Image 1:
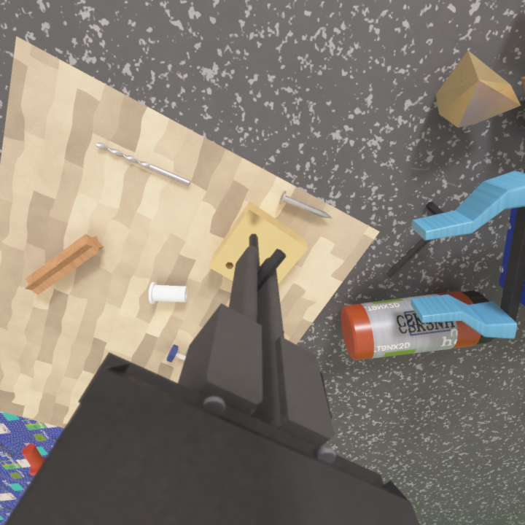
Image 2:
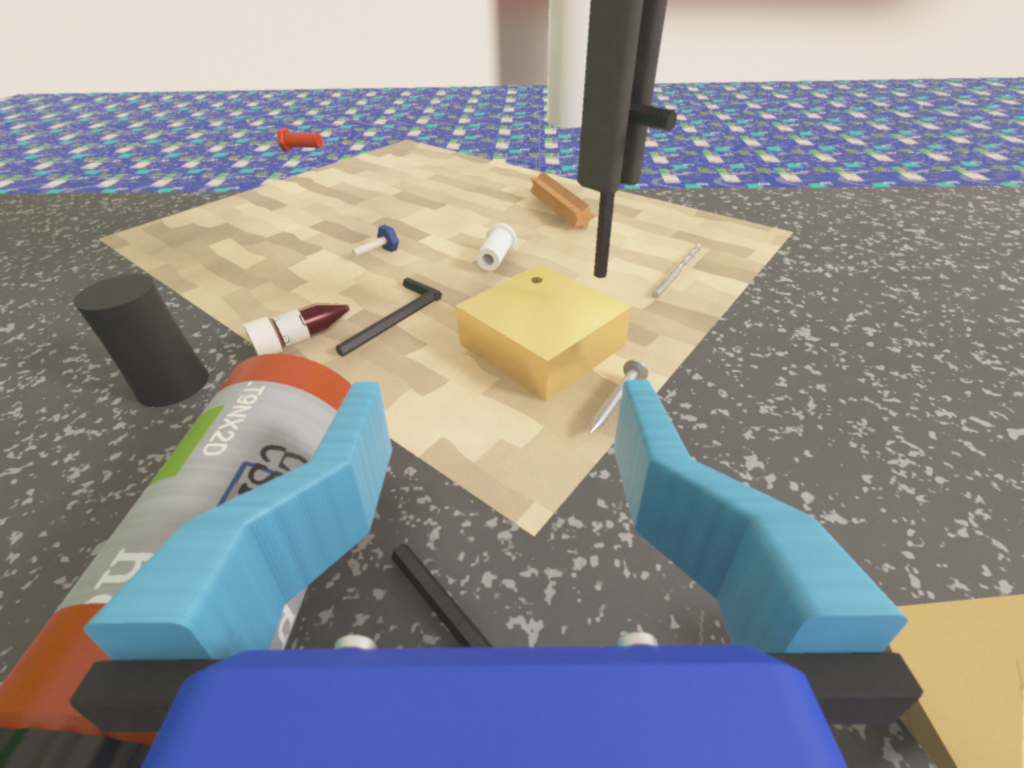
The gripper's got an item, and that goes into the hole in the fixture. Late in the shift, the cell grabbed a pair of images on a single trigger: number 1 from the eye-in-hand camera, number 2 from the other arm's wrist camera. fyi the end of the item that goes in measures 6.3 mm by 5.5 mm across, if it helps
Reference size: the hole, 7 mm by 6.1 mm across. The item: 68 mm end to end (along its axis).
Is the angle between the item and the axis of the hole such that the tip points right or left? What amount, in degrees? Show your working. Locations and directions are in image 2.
Tip at (600, 275)
30 mm back along its center line: (606, 207)
If it were straight, that would be at (607, 207)
The difference has a component of 1.2 px left
At about 2.57 px/mm, that's 1.2 / 2.57 = 0.5 mm
Its tail end leans asin(0.5 / 30) = 1° that way, so its tip points right
Answer: Right, 1°
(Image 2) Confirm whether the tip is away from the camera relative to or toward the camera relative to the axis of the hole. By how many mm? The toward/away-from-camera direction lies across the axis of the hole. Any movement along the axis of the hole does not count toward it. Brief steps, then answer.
Image 2: tip at (600, 275), hole at (536, 280)
Image 1: tip at (253, 237), hole at (229, 265)
Let g be the gap along the axis, d the offset away from image 2's camera, and s the offset to the right in image 2
s ≈ 29.2 mm
In image 2 it looks 2.0 mm out along the axis: 0.87 g + 0.49 d - 0.03 s = 2.0
In image 1 it looks 13.4 mm across the axis (right is positive): -0.96 d - 0.28 s = 13.4
Solving: g = 16.0 mm, d = -22.5 mm
Answer: Toward, 22.5 mm
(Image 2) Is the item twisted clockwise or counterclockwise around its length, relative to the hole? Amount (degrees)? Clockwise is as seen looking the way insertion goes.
Can't tell exactly from this view: somewhere between 4° clockwise and 26° counterclockwise. A closer look or another angle would help.
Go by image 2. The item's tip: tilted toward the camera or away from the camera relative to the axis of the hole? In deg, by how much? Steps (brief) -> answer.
If it were straight, the item would be seen about 61° from end-on
It's seen about 60° from end-on
Its tail end leans 61 - 60 = 1° toward the camera, so its tip points away from the camera
Answer: Away, 1°
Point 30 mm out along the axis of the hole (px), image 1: (226, 284)
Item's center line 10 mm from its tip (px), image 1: (253, 242)
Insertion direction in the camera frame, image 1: [-0.02, -0.45, 0.89]
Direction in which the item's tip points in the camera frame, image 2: [0.04, 0.74, 0.67]
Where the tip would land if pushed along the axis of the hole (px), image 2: (596, 306)
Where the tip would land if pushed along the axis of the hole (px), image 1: (253, 229)
